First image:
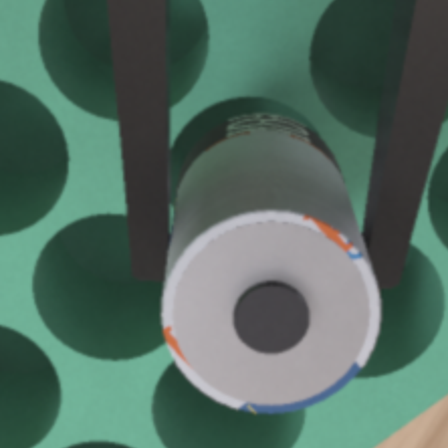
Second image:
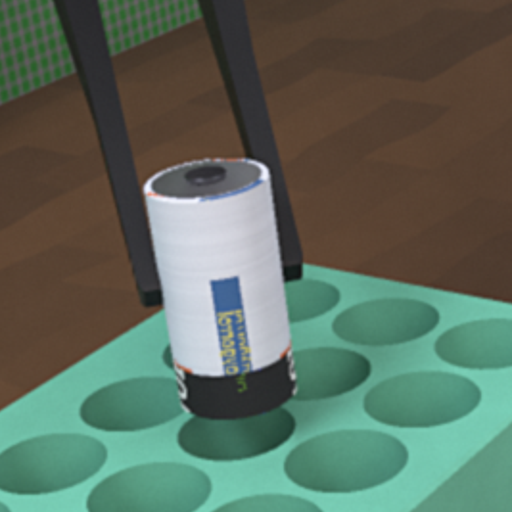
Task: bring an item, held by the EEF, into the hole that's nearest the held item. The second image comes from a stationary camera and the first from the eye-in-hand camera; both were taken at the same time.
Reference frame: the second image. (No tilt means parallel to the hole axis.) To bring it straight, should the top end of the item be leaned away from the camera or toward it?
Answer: Lean it 2 degrees toward the camera.

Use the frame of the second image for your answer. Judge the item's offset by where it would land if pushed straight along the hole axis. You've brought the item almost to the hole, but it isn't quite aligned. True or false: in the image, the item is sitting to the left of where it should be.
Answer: False
